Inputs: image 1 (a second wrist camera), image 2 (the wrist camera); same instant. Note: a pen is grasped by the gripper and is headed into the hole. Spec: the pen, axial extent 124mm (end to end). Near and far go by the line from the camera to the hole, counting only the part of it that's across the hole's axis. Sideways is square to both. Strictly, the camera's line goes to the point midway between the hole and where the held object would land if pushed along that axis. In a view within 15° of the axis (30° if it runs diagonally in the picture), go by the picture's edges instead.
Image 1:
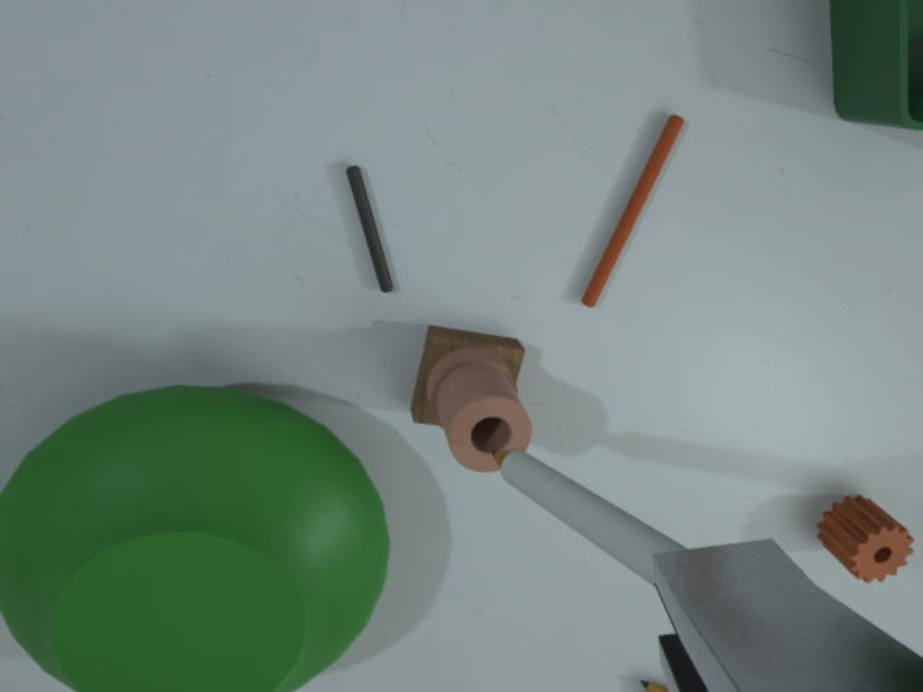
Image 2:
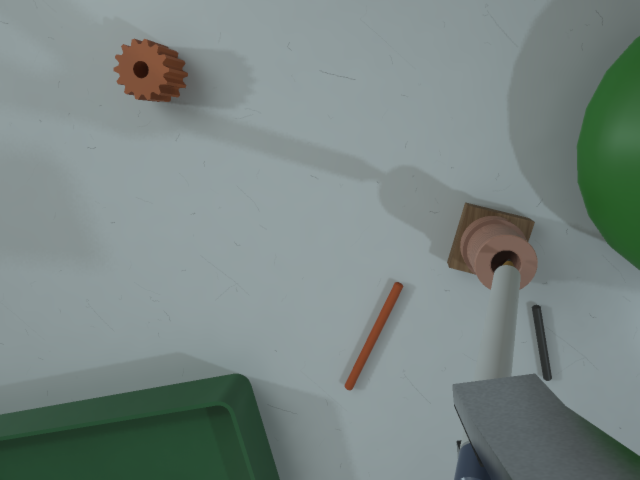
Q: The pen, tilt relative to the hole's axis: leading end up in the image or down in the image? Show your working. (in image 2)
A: Leading end at (509, 260)
50 mm back along its center line: (500, 321)
If it were straight, that would be at (541, 298)
The difference has a component of 27.1 px down in the image
At about 2.82 px/mm, that's 27.1 / 2.82 = 9.6 mm
Its tail end leans asin(9.6 / 50) = 11° that way, so its leading end points up in the image
Answer: up
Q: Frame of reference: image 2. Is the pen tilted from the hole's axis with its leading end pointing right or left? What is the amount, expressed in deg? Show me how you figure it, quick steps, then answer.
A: Leading end at (509, 260)
50 mm back along its center line: (500, 321)
If it were straight, that would be at (541, 298)
The difference has a component of 36.8 px left
At about 3.11 px/mm, that's 36.8 / 3.11 = 11.8 mm
Its tail end leans asin(11.8 / 50) = 14° that way, so its leading end points right
Answer: right, 14 deg
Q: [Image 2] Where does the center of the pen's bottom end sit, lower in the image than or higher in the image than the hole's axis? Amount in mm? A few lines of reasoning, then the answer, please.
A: Leading end at (509, 260), hole at (506, 264)
Gap along the axis ≈ 4.4 mm
Pushed straight in, it lands at (507, 257)
Its miss has a component of 6.9 px up in the image
Scale that way ≈ 2.23 px/mm
Offset = 6.9 / 2.23 = 3.1 mm
Answer: higher, 3.1 mm
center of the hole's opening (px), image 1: (490, 436)
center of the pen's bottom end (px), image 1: (492, 451)
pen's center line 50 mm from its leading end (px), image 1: (583, 510)
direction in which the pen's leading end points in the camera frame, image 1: [-0.40, -0.15, 0.90]
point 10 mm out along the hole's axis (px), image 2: (510, 270)
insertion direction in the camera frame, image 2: [0.15, -0.22, 0.96]
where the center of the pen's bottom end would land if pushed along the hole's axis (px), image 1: (489, 445)
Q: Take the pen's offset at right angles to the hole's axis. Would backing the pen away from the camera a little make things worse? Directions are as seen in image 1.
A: Yes
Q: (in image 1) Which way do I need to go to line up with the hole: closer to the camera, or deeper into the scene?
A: Closer to the camera.
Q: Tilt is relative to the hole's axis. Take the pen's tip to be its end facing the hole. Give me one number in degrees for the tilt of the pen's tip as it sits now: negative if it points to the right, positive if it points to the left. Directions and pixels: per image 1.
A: +17°
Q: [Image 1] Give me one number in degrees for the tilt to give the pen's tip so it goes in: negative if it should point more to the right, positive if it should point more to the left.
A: -17°
